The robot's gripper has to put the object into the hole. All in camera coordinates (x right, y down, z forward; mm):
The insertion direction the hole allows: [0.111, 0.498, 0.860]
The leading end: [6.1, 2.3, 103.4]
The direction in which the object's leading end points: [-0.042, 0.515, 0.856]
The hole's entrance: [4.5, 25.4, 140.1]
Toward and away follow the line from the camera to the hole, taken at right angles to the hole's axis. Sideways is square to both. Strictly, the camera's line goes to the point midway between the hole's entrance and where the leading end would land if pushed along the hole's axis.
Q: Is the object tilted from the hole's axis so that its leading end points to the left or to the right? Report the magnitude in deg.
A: 8.8° left
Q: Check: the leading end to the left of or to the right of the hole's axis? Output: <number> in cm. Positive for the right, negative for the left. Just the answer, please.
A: 0.65
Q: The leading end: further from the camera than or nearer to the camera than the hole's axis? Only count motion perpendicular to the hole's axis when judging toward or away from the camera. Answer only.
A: further
